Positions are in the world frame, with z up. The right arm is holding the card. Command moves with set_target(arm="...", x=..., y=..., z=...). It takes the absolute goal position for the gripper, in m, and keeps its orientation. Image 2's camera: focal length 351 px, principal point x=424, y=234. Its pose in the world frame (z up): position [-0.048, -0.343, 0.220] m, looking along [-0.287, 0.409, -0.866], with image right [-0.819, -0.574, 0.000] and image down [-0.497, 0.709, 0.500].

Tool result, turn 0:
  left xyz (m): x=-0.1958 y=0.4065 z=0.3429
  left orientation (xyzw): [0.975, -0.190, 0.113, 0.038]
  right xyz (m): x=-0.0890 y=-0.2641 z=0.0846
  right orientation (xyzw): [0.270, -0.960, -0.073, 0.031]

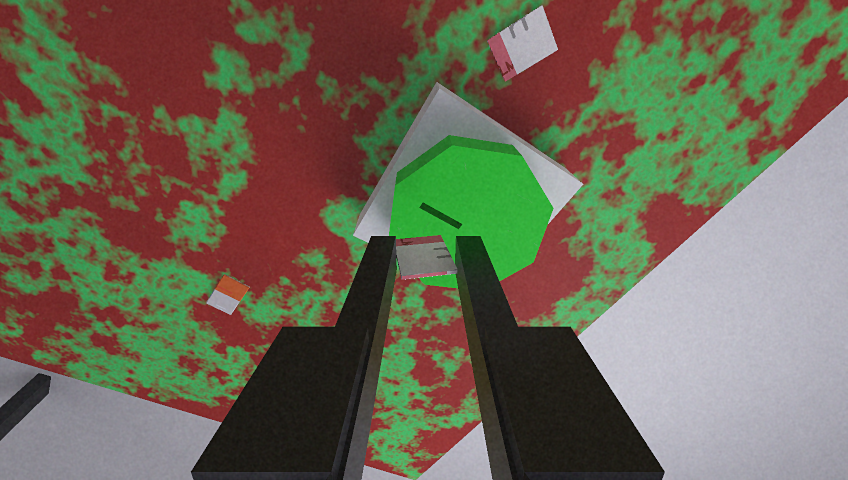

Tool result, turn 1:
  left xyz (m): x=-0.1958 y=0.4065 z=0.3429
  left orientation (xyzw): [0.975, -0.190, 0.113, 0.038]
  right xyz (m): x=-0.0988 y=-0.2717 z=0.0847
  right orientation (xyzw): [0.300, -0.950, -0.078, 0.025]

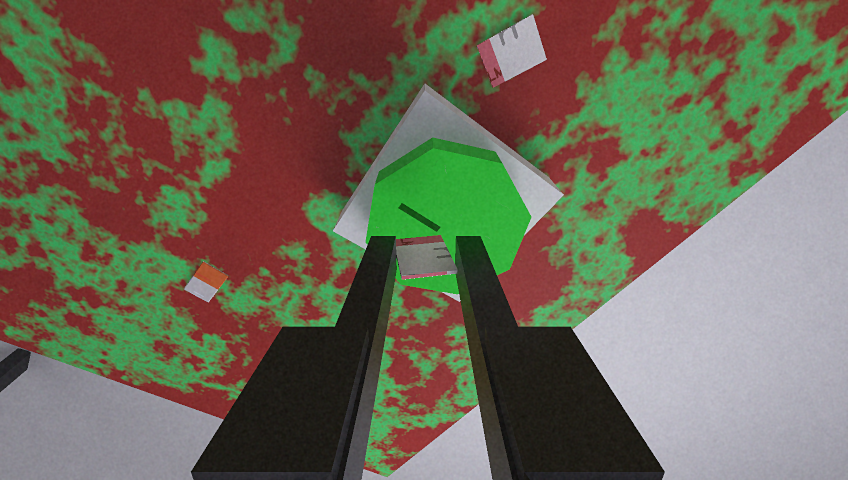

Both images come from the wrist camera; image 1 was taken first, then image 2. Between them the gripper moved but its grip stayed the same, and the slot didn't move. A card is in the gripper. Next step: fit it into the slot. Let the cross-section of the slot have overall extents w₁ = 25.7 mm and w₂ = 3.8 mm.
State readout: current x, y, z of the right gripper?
x=-0.0988 y=-0.2717 z=0.0847

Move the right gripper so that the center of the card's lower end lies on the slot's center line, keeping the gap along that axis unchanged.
set_target(arm="right", x=-0.0987, y=-0.2735, z=0.0847)

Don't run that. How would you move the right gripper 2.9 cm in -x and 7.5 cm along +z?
set_target(arm="right", x=-0.1278, y=-0.2717, z=0.1597)
